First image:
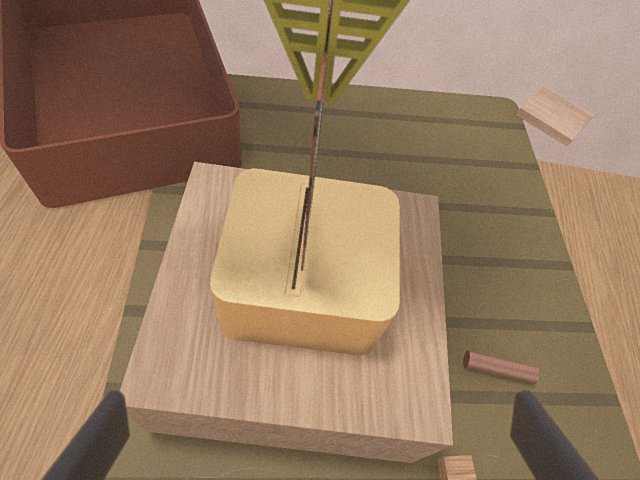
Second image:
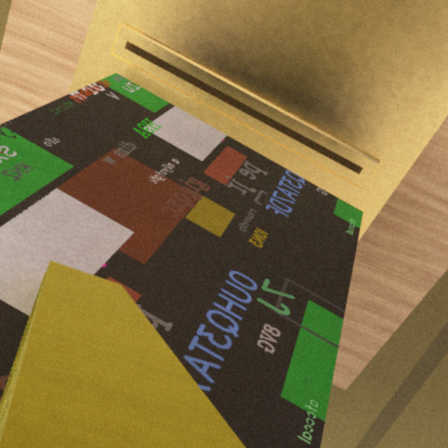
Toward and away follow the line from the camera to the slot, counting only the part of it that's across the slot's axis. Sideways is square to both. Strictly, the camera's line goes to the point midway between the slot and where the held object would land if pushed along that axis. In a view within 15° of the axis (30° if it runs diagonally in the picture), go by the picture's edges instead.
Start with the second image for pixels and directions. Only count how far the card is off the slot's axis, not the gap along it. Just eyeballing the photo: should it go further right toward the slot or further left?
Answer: It should go further left.

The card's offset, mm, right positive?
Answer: 2.7 mm

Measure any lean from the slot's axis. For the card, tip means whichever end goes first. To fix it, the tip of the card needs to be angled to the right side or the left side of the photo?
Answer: It needs to be angled to the left side.

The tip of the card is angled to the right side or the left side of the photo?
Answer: It is angled to the right side.

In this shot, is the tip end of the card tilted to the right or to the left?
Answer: It's tilted to the right.

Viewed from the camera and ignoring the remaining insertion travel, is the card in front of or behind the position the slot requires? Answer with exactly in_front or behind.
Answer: behind

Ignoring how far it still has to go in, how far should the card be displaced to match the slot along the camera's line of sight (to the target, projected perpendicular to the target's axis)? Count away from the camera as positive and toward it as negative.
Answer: -2.2 mm

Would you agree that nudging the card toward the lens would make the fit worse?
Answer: No
